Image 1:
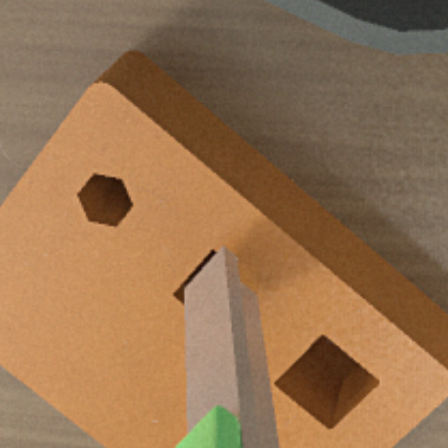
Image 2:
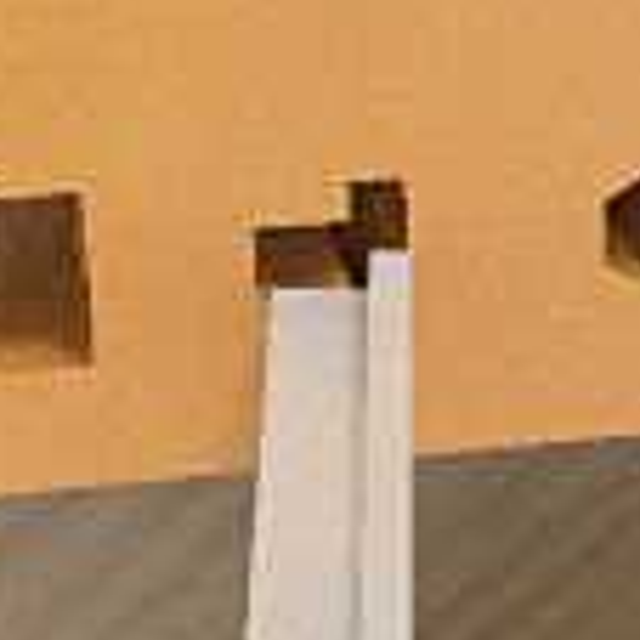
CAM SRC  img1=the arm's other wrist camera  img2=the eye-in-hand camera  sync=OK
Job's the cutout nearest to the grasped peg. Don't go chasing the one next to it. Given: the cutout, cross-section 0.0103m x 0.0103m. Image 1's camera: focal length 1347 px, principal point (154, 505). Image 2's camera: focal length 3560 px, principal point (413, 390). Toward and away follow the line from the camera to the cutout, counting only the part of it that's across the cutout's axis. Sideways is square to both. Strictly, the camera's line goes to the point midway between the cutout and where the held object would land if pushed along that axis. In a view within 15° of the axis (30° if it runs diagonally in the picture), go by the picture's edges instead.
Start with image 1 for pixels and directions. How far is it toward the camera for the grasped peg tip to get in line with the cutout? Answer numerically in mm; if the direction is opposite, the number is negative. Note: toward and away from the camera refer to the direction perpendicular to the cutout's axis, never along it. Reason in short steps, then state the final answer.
Image 1: tip at (226, 284), cutout at (217, 293)
Image 2: tip at (342, 311), cutout at (332, 258)
Let g be the gap along the axis, d the offset away from image 1's camera, and s the offset to the right in image 1
s ≈ 0.6 mm
In image 1 it looks -1.8 mm out along the axis: 0.43 g + 0.9 d = -1.8
In image 2 it looks 3.5 mm out along the axis: 0.32 g - 0.95 d - 0.07 s = 3.5
Solving: g = 2.1 mm, d = -3.0 mm
Final answer: -3.0
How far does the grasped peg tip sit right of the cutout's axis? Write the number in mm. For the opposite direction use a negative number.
0.6
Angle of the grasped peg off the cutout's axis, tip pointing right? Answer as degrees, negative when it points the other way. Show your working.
Tip at (226, 284)
50 mm back along its center line: (241, 437)
If it were straight, that would be at (150, 444)
The difference has a component of 78.4 px right
At about 8.36 px/mm, that's 78.4 / 8.36 = 9.4 mm
Its rear end leans asin(9.4 / 50) = 11° that way, so its tip points left
Final answer: -11
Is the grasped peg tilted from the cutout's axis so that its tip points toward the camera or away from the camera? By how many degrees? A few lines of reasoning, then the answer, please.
Tip at (226, 284)
50 mm back along its center line: (241, 437)
If it were straight, that would be at (150, 444)
The difference has a component of 40.3 px toward the camera
At about 7.12 px/mm, that's 40.3 / 7.12 = 5.7 mm
Its rear end leans asin(5.7 / 50) = 7° that way, so its tip points away from the camera
Final answer: Away, 7 deg
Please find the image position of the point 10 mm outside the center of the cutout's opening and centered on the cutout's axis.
(205, 319)
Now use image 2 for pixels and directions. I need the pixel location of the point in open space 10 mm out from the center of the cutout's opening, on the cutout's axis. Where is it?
(351, 303)
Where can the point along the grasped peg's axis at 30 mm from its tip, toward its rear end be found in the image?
(333, 546)
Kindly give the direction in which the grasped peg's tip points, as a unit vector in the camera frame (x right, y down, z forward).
[0.00, -0.48, 0.88]
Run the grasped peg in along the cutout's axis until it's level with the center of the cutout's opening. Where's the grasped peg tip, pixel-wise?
(338, 301)
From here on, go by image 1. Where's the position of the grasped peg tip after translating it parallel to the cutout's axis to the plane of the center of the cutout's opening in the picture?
(229, 278)
